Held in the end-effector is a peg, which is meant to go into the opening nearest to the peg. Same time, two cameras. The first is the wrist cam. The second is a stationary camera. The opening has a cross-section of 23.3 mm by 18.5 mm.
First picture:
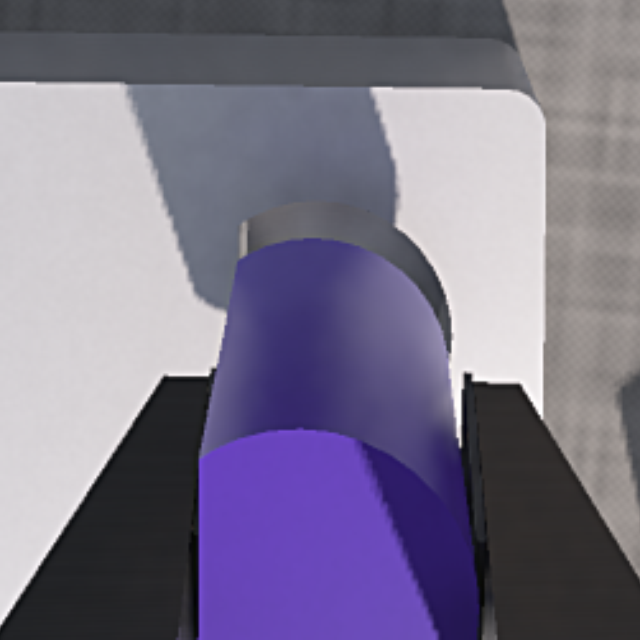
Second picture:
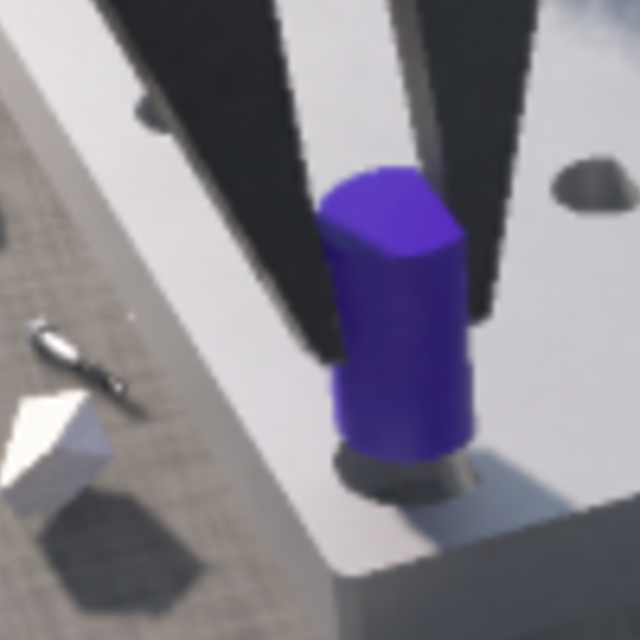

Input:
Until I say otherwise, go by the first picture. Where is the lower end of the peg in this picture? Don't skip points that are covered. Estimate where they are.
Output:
[313, 371]

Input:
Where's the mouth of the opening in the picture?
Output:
[317, 334]

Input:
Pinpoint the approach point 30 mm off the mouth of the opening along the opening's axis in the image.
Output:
[307, 506]

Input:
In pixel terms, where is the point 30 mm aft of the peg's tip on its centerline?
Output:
[302, 565]

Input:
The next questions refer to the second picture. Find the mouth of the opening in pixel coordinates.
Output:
[414, 457]

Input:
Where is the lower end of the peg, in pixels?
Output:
[411, 414]

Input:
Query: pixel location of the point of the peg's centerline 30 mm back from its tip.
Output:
[397, 239]

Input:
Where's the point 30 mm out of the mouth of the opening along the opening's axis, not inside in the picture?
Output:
[400, 284]

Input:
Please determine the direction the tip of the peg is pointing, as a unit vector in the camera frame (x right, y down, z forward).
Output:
[0.08, 0.77, 0.64]

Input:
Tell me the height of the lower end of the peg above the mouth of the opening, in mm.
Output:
7 mm

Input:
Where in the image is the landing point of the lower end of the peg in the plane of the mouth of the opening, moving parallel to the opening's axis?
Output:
[414, 456]

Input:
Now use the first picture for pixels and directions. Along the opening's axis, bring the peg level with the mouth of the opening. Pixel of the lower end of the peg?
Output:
[315, 335]

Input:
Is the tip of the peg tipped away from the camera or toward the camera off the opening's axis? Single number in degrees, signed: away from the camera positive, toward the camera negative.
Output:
0

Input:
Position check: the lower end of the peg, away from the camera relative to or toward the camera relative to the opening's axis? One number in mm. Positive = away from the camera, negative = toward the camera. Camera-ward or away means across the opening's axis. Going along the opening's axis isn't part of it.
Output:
0

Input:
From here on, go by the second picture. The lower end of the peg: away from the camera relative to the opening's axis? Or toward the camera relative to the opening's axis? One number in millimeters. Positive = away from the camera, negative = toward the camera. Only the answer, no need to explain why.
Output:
0
